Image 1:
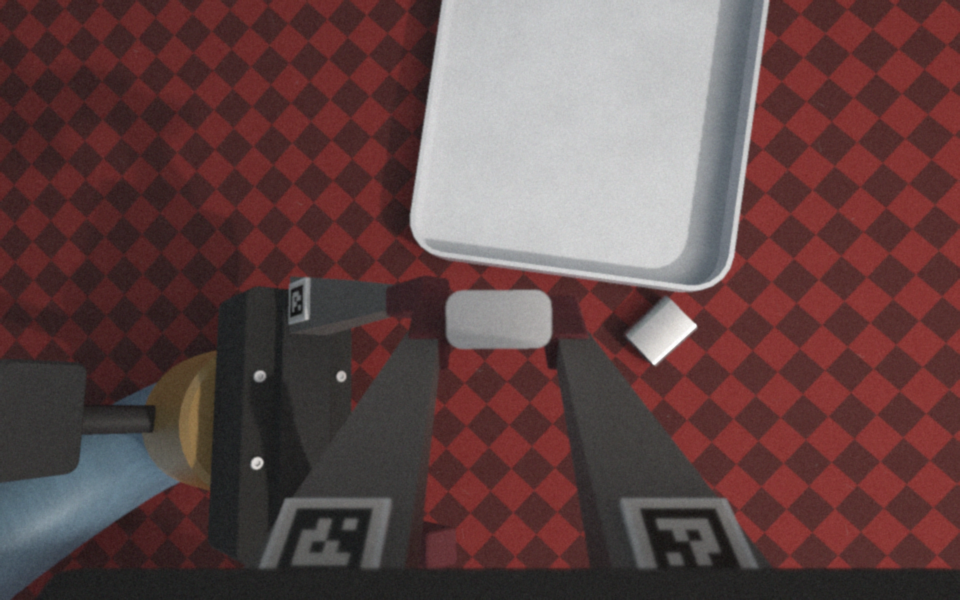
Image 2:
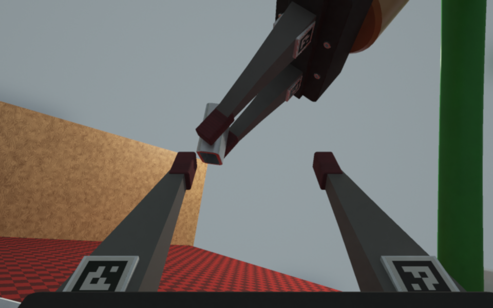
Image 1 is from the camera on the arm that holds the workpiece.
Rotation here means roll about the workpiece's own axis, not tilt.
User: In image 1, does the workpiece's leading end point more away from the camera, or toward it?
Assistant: Away
